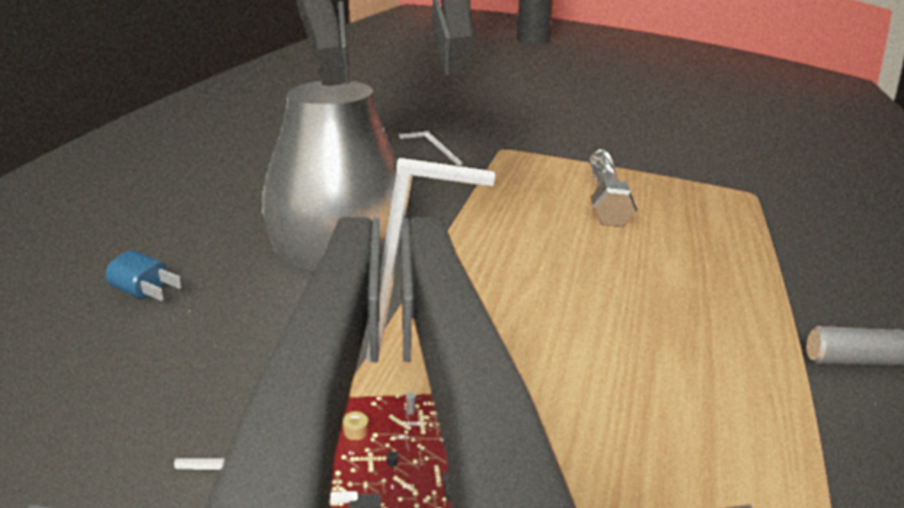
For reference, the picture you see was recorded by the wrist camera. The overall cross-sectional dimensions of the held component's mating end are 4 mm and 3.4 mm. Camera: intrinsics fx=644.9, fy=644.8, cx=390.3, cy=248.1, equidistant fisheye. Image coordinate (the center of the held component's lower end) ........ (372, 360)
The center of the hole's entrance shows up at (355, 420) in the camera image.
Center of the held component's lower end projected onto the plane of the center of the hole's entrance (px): (374, 449)
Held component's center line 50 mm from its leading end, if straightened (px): (369, 216)

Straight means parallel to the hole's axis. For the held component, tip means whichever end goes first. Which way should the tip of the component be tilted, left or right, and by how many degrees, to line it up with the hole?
Right, 8.3 degrees

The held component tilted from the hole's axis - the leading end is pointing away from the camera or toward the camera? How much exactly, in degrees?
Away, 1.1°
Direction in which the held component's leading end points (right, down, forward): [-0.15, 0.85, 0.51]

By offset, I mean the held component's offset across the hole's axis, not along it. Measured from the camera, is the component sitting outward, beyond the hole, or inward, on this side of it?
Inward

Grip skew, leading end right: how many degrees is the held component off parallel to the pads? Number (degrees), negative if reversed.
-8.3

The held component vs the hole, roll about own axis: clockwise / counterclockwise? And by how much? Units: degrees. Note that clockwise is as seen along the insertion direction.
Hard to tell from this view: probably between 41.0° clockwise and 4.0° counterclockwise. I'd look again from closer, or from another side.
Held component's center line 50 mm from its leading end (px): (396, 219)
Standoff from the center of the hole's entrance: 41.5 mm
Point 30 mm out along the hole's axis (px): (352, 358)
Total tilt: 8.4°
